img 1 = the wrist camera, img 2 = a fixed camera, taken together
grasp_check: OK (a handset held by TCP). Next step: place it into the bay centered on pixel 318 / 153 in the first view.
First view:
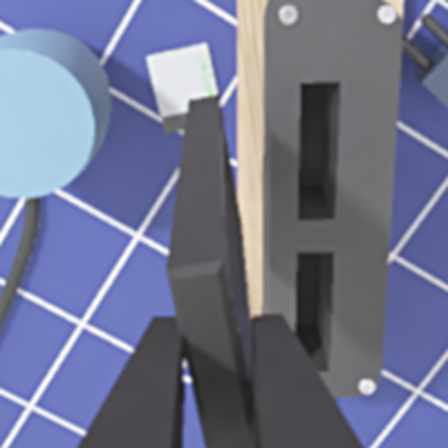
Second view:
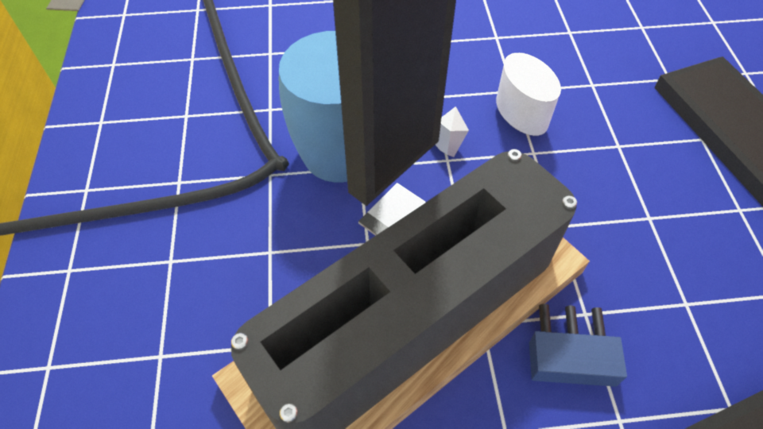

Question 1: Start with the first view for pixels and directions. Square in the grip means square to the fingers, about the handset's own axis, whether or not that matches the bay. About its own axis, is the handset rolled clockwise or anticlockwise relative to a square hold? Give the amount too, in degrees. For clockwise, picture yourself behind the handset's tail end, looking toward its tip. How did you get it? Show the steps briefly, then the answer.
Across its tip, its midline runs from (205, 163) to (226, 159)
Square in the fingers, that would run from (205, 161) to (226, 161)
So it's rolled about 10° anticlockwise
Answer: Anticlockwise, 10 deg
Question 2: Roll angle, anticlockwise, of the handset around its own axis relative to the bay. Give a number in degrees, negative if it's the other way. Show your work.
Across its tip, its midline runs from (205, 163) to (226, 159)
Matched to the bay, that would run from (205, 161) to (226, 161)
So it's rolled about 10° anticlockwise
Answer: 10
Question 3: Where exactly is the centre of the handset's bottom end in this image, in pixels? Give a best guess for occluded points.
(216, 161)
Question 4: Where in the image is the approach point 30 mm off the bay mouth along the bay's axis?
(330, 181)
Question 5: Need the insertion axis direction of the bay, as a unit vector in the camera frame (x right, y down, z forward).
[-0.02, -0.31, 0.95]
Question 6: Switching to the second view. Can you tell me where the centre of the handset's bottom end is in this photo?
(394, 168)
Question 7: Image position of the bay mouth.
(451, 229)
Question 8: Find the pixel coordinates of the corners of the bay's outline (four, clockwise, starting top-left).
(393, 250), (483, 188), (506, 208), (415, 274)
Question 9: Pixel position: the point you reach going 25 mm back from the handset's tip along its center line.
(396, 128)
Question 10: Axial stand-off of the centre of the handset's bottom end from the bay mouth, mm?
5.2 mm
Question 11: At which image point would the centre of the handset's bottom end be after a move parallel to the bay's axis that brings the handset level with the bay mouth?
(394, 175)
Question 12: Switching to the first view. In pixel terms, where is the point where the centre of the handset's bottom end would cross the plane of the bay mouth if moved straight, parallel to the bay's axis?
(215, 157)
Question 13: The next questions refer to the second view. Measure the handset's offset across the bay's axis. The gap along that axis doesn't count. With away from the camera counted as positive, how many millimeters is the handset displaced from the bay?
23.9 mm
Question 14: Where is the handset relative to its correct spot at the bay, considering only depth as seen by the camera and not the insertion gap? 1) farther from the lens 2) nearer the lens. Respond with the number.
1
